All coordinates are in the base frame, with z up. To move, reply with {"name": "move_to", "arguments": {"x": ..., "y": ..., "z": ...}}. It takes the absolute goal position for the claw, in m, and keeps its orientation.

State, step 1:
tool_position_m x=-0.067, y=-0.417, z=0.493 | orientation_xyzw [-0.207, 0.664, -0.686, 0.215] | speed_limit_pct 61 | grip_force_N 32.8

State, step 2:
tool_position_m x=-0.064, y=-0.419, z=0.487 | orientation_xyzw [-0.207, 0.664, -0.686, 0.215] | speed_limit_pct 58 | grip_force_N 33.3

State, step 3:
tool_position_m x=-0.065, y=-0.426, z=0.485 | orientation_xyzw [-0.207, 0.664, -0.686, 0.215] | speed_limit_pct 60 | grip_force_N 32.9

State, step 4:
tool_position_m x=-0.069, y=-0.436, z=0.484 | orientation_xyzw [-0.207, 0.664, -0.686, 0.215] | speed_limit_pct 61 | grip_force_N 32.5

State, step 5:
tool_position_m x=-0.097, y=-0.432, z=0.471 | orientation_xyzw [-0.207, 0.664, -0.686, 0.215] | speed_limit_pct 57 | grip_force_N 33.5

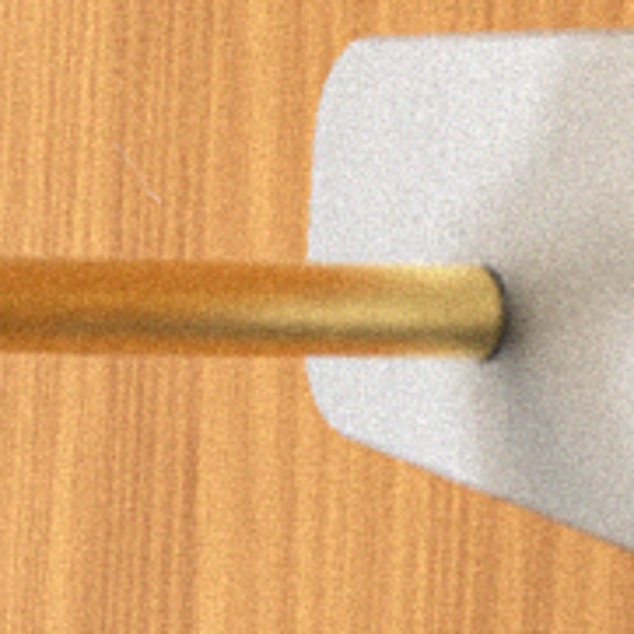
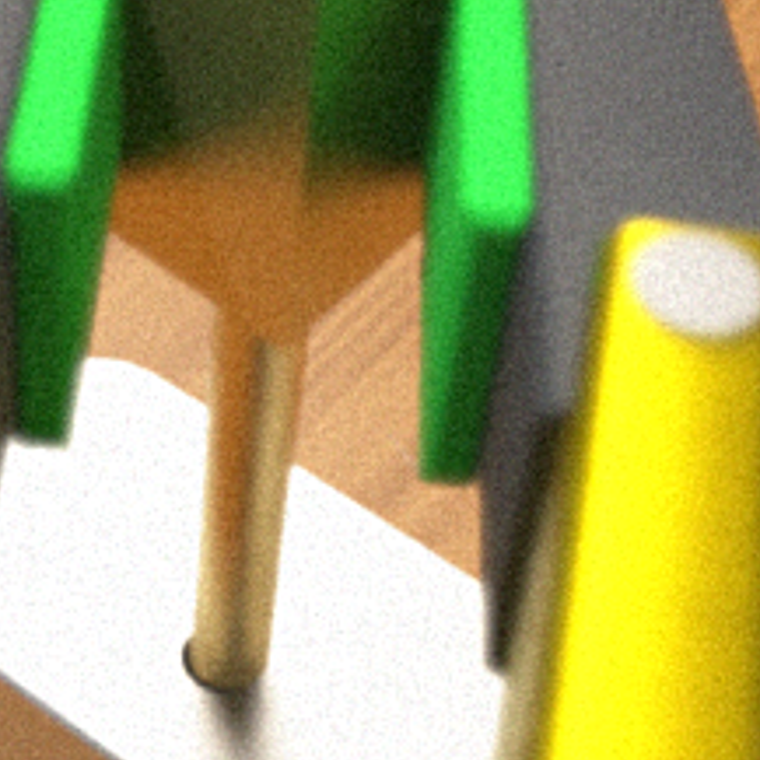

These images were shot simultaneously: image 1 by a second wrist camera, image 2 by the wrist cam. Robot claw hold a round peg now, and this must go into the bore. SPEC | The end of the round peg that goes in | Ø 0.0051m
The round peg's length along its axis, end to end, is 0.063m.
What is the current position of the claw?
x=-0.097, y=-0.432, z=0.471
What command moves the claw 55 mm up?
{"name": "move_to", "arguments": {"x": -0.097, "y": -0.432, "z": 0.526}}
